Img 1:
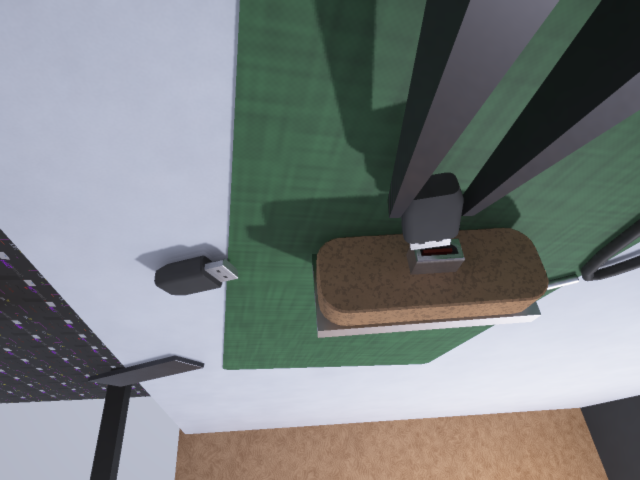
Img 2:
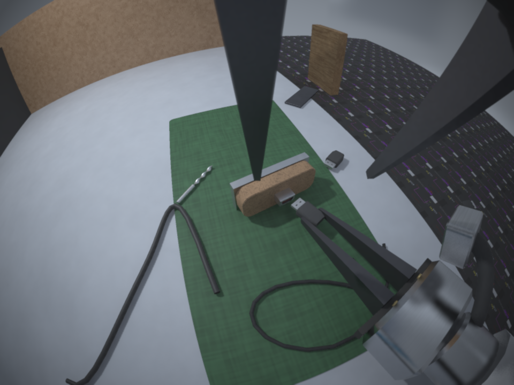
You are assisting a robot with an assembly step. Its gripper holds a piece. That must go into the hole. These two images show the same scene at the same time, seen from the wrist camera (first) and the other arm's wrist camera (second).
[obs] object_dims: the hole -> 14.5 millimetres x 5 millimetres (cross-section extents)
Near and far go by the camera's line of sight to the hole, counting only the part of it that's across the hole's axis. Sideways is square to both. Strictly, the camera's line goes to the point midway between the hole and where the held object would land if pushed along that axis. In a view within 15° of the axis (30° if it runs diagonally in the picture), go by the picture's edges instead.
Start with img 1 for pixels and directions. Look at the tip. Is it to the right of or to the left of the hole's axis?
Left

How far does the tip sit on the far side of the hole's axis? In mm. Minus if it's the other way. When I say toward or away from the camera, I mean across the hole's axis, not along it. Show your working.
Img 1: tip at (429, 242), hole at (438, 249)
Img 2: tip at (295, 202), hole at (287, 200)
Let g be the gap along the axis, d the offset away from img 1's camera, and s the offset to the right in img 1
s ≈ -4.2 mm
In img 1 it looks 0.7 mm out along the axis: 0.56 g + 0.83 d + 0.02 s = 0.7
In img 2 it looks 6.5 mm out along the axis: 0.88 g + 0.21 d - 0.42 s = 6.5
Solving: g = 6.1 mm, d = -3.2 mm
Answer: -3.2

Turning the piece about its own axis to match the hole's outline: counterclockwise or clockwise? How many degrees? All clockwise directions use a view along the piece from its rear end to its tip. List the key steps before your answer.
Across its tip, its midline runs from (409, 245) to (448, 239)
Matched to the hole, that would run from (410, 245) to (448, 239)
So it's rolled about 2° clockwise
Answer: 2° counterclockwise

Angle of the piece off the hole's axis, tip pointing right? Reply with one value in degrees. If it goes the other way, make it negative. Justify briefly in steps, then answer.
Tip at (429, 242)
30 mm back along its center line: (431, 193)
If it were straight, that would be at (454, 192)
The difference has a component of 19.8 px left
At about 3.37 px/mm, that's 19.8 / 3.37 = 5.9 mm
Its rear end leans asin(5.9 / 30) = 11° that way, so its tip points right
Answer: 11
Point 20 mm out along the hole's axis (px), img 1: (454, 220)
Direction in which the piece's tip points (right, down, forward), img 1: [0.21, 0.51, 0.84]
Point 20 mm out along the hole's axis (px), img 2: (298, 214)
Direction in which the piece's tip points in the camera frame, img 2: [-0.68, -0.57, 0.47]
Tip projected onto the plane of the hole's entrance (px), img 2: (291, 198)
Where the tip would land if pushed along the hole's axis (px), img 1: (424, 250)

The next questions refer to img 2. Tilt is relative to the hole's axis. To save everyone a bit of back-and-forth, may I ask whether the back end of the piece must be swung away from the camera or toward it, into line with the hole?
Toward

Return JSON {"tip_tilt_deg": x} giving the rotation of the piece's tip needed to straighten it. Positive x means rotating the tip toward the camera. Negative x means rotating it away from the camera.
{"tip_tilt_deg": -7}

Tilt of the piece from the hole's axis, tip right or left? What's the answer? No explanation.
Left

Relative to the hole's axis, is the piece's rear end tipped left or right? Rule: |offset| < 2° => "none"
Right
